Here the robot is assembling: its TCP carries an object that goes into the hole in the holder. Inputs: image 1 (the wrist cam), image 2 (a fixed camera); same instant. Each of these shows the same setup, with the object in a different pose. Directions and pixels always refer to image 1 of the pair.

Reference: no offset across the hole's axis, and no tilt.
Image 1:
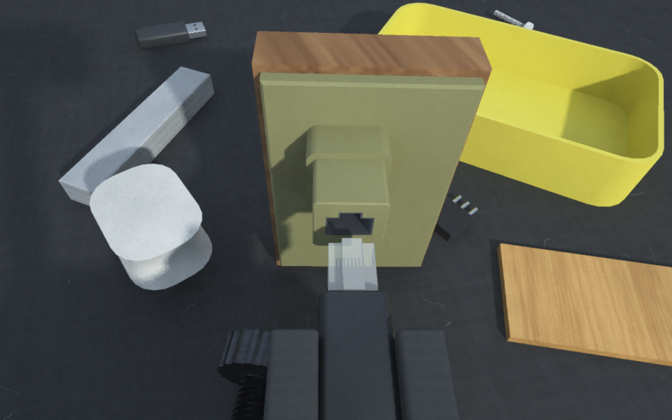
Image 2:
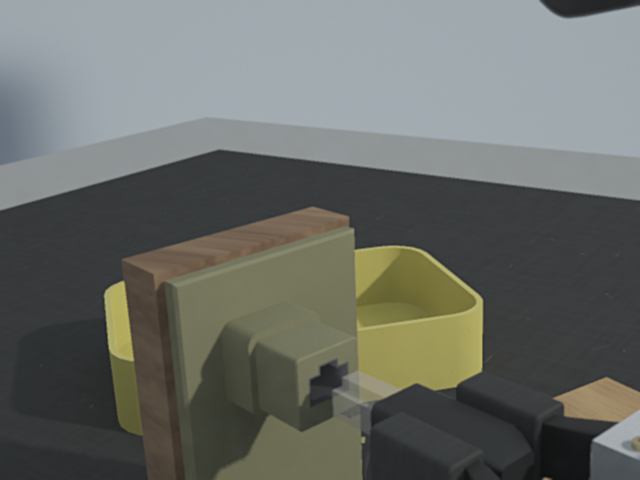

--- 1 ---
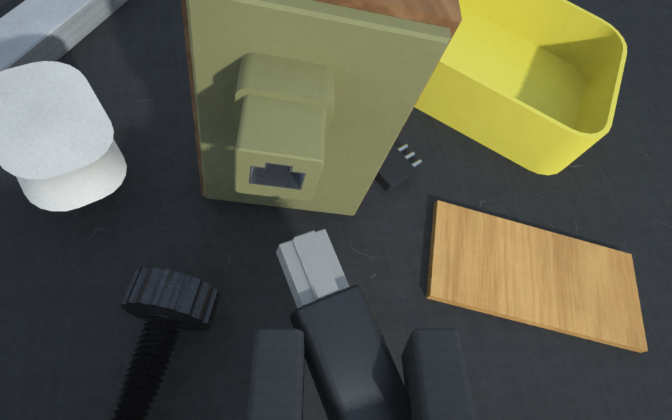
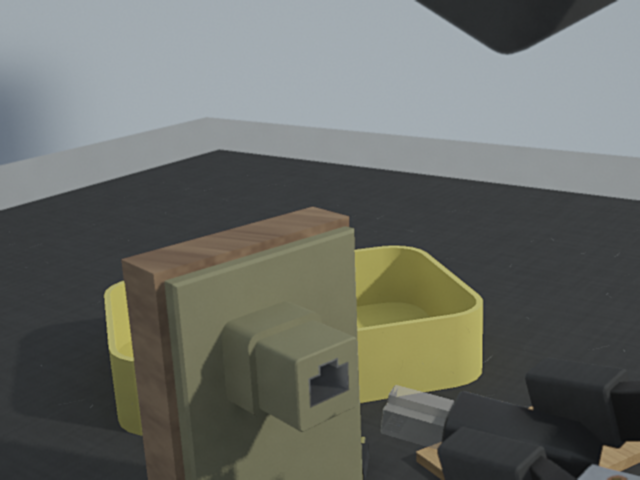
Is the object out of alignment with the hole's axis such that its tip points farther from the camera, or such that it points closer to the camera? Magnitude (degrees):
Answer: 10° closer
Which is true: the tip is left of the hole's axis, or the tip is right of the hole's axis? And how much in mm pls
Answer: 6.7 mm right
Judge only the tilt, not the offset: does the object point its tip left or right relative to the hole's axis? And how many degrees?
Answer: 25° left
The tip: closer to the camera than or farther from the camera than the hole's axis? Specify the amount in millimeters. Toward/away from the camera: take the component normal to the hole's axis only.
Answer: 4.9 mm farther
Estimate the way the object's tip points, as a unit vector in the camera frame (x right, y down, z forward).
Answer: [-0.38, -0.89, 0.23]
